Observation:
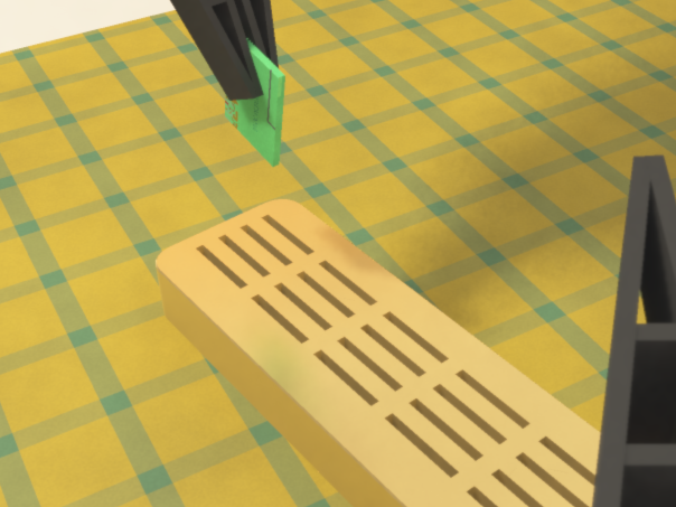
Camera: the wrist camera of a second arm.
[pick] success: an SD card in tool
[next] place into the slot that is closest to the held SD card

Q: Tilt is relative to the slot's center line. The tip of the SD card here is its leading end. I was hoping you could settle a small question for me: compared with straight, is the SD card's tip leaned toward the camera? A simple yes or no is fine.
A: No
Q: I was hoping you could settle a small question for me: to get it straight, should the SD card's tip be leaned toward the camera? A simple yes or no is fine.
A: Yes
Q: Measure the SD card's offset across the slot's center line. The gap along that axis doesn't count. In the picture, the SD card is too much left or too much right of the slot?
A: Too much left
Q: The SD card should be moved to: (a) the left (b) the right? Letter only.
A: b
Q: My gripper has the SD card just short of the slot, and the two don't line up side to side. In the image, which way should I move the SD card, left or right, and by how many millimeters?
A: Right, 1.0 mm
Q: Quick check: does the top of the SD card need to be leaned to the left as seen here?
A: Yes.
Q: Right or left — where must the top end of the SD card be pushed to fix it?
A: It must be pushed to the left.
